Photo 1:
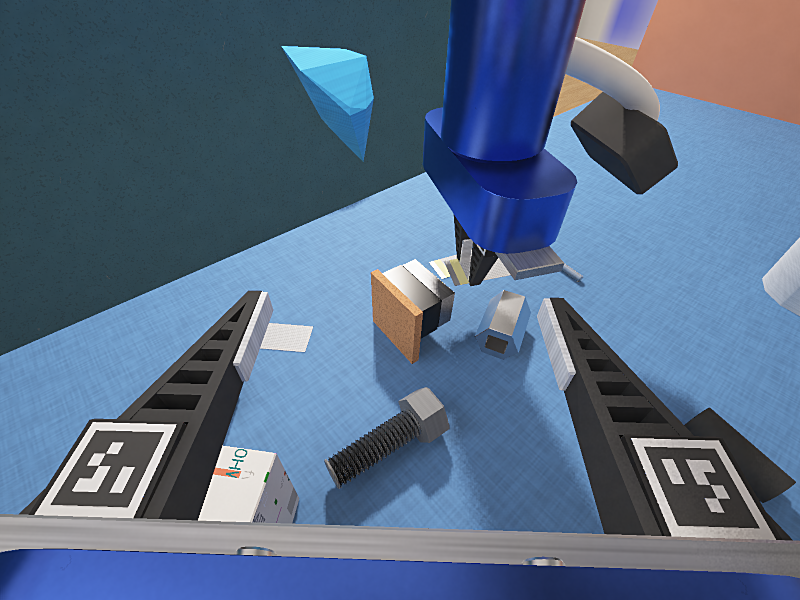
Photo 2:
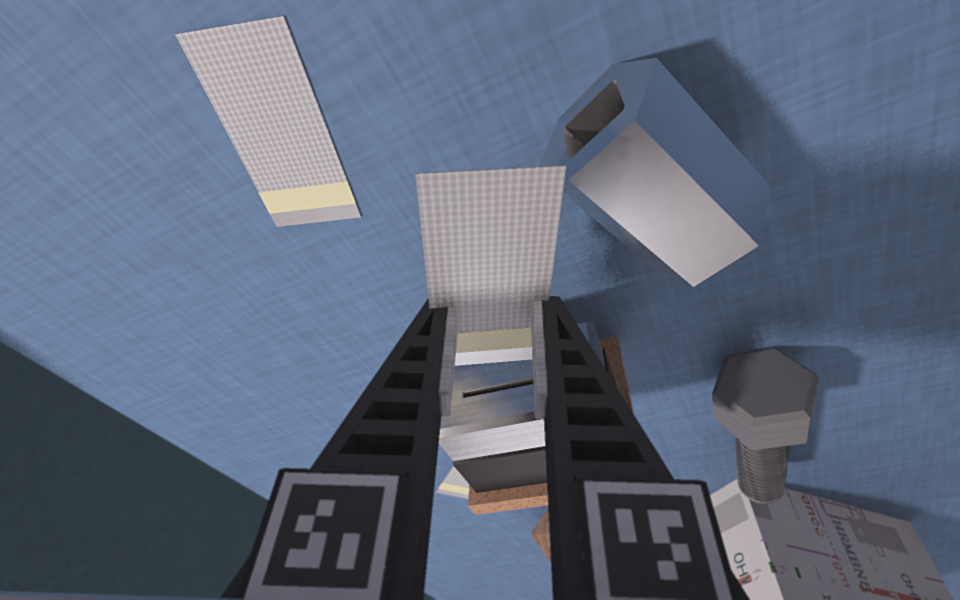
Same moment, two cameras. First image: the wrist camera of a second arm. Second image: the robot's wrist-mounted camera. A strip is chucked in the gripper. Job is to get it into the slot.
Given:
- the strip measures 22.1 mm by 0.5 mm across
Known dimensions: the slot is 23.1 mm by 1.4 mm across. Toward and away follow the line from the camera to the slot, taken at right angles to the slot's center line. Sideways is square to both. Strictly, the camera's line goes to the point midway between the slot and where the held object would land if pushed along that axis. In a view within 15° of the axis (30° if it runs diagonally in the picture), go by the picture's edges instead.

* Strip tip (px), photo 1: [449, 273]
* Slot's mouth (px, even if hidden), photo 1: [433, 284]
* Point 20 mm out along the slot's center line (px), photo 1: [456, 273]
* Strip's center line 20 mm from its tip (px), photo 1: [476, 268]
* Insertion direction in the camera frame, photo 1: [-0.81, 0.41, -0.42]
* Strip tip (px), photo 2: [489, 361]
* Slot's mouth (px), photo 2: [510, 385]
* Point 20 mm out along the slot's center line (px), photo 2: [478, 329]
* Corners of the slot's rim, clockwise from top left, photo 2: [463, 392], [558, 372], [559, 377], [463, 397]
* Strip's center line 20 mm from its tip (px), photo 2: [489, 293]
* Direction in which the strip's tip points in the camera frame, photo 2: [-0.01, 0.71, 0.71]
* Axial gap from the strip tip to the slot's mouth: 13.1 mm
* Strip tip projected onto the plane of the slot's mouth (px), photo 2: [509, 396]
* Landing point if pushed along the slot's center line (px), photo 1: [433, 280]

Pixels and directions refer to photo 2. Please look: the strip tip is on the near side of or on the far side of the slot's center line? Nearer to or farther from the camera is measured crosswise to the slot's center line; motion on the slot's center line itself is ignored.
Near side

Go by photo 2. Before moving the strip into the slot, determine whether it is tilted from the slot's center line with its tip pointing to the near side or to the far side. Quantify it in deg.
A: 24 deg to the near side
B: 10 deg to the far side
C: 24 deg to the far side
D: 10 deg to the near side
B

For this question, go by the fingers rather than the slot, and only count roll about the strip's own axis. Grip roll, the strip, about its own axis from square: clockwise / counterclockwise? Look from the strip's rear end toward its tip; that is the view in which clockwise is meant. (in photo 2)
Counterclockwise

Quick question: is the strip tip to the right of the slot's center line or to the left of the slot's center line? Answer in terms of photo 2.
Left

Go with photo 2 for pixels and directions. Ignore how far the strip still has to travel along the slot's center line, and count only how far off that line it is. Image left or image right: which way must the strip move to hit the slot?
Image right

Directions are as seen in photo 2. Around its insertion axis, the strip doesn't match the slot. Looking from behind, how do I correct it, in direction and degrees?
Clockwise by 8°

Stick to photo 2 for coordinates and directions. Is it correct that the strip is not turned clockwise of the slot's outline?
Yes

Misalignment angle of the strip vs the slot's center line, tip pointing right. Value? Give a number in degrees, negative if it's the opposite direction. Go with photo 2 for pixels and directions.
-19

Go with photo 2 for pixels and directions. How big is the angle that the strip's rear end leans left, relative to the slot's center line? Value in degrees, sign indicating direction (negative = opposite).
-19

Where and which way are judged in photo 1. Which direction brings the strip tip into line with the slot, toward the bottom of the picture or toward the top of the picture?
Down

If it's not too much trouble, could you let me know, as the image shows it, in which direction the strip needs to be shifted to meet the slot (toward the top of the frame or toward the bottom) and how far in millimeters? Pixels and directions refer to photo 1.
Toward the bottom of the frame, 2.1 mm
